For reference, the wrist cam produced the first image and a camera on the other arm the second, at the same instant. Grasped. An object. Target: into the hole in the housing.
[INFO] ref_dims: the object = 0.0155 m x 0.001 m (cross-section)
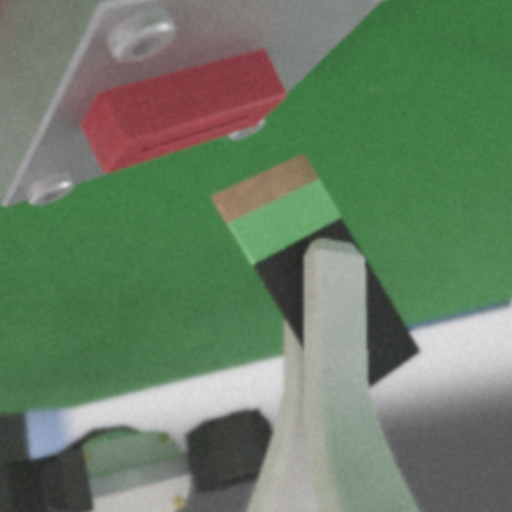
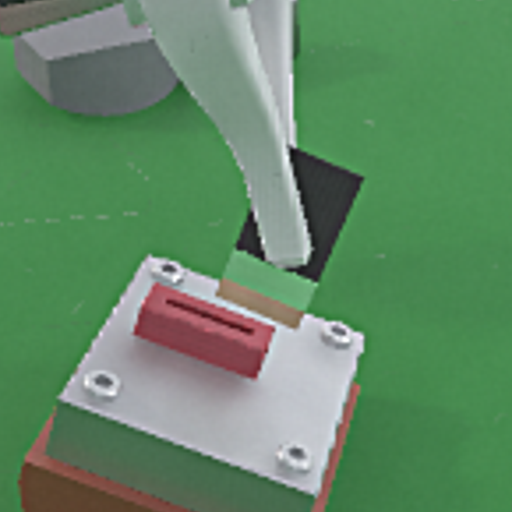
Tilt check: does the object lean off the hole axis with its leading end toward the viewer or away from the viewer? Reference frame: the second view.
toward
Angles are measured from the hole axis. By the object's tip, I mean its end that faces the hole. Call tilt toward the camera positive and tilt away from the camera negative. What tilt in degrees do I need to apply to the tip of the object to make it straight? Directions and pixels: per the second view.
-3°
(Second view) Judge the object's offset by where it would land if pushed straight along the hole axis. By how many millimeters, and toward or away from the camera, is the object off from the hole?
4 mm toward the camera.
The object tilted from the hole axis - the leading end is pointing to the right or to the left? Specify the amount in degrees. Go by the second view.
4° left
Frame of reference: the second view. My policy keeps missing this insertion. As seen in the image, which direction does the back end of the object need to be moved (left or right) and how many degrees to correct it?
Left, 4 degrees
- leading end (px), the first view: (259, 174)
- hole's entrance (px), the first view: (198, 134)
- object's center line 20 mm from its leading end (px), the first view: (337, 305)
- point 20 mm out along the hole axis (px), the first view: (271, 281)
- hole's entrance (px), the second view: (209, 315)
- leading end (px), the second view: (256, 312)
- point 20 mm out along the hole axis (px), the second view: (239, 222)
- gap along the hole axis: 6 mm
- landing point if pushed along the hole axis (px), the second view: (246, 341)
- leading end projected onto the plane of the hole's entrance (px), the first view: (237, 130)
